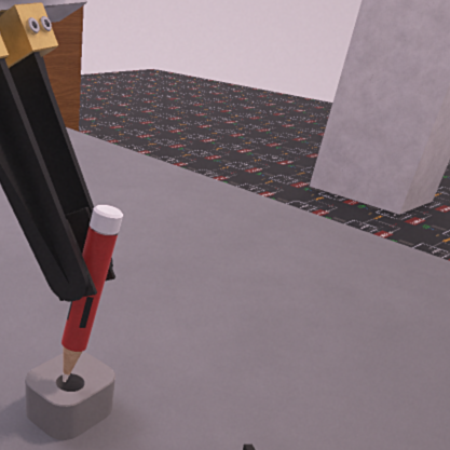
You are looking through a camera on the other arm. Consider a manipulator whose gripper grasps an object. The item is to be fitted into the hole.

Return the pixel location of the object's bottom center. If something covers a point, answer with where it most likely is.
[64, 381]
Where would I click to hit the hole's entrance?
[70, 382]
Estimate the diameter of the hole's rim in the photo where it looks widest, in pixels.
29
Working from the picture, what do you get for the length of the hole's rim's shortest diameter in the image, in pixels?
18
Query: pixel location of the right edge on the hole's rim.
[84, 383]
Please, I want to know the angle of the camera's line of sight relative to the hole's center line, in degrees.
51
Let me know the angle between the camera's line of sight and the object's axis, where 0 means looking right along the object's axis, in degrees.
53
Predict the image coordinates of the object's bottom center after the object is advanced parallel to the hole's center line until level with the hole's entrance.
[64, 383]
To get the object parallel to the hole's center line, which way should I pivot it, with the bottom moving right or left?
Right
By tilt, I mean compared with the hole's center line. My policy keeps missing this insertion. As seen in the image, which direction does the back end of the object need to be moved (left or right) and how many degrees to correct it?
Left, 10 degrees
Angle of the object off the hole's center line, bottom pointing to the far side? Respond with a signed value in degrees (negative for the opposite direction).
-1
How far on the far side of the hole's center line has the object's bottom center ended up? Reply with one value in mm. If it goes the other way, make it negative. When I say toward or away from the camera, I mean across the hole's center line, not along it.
-1
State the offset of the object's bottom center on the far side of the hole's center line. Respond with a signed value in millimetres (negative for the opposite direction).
-1
